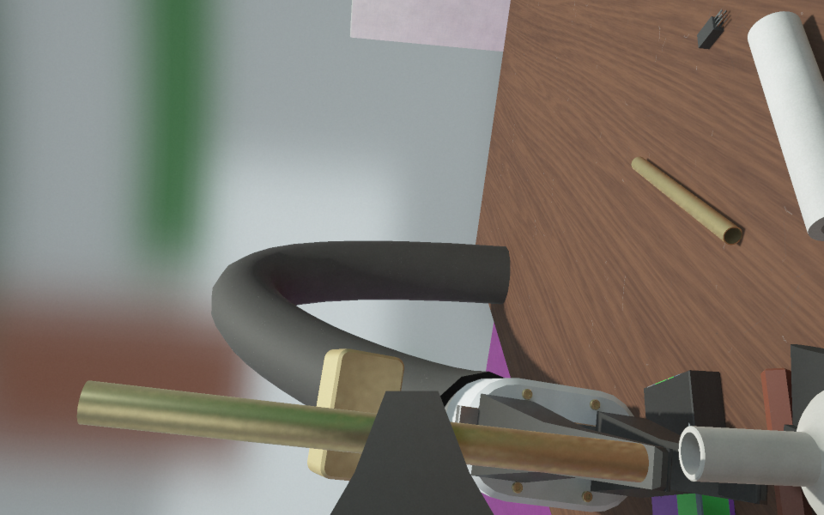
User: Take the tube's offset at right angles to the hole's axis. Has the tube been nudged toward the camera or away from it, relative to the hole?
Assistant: Toward it
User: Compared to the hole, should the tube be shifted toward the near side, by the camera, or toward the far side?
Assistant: Toward the far side, 4.5 mm.
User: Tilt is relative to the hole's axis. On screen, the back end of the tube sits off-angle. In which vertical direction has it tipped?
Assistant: Up
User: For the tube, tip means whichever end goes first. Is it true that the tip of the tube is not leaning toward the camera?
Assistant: Yes
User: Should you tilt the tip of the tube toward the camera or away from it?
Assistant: toward
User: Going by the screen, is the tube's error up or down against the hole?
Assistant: The error is down on the screen.
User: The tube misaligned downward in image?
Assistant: Yes
